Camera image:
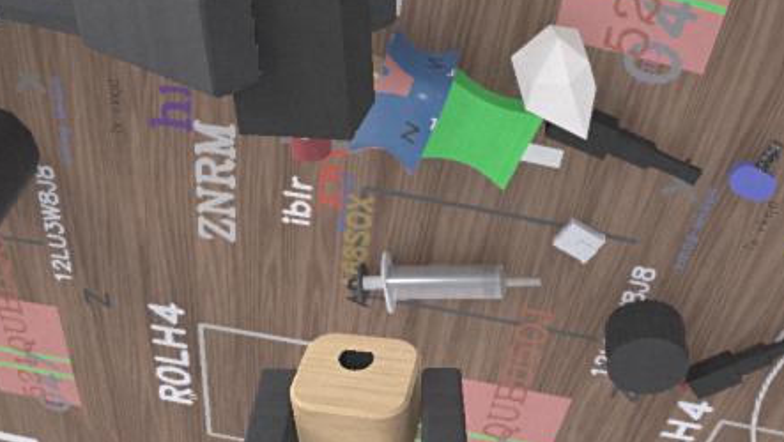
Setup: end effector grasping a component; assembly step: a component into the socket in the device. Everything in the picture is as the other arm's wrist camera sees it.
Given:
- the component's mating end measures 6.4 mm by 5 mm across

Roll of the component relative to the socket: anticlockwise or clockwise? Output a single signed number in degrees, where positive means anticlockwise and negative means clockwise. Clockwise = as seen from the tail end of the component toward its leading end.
-2
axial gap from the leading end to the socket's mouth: 50.8 mm
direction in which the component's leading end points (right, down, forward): [0.03, 0.68, 0.73]
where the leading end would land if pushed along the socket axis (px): (339, 378)
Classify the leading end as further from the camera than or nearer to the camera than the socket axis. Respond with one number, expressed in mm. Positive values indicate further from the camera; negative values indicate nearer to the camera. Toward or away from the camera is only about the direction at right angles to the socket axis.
-5.3
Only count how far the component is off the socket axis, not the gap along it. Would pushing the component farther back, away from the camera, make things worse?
No
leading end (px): (312, 152)
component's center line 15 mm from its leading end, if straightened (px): (303, 68)
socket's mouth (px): (356, 358)
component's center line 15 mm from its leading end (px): (303, 68)
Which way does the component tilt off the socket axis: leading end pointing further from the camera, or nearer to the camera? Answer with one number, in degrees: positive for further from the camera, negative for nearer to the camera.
0
